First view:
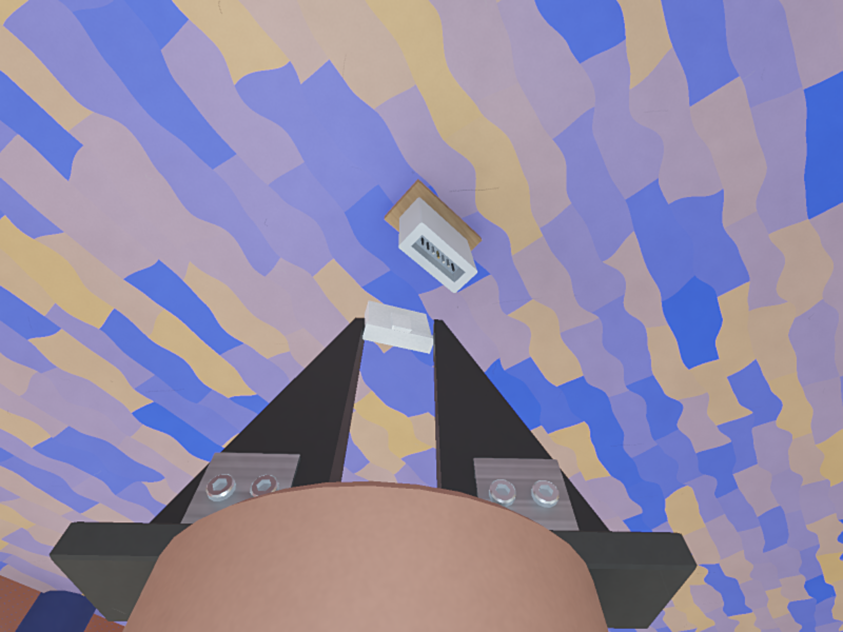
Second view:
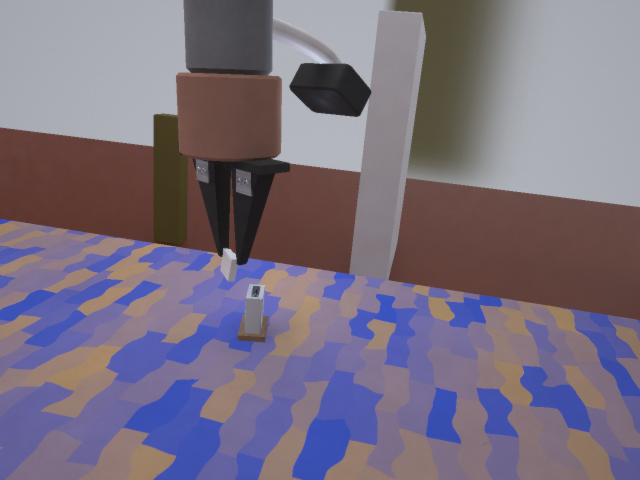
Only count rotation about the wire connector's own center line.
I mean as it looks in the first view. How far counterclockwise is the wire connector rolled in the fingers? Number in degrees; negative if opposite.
-16
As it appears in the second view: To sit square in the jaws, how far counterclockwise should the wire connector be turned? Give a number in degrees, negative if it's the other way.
16
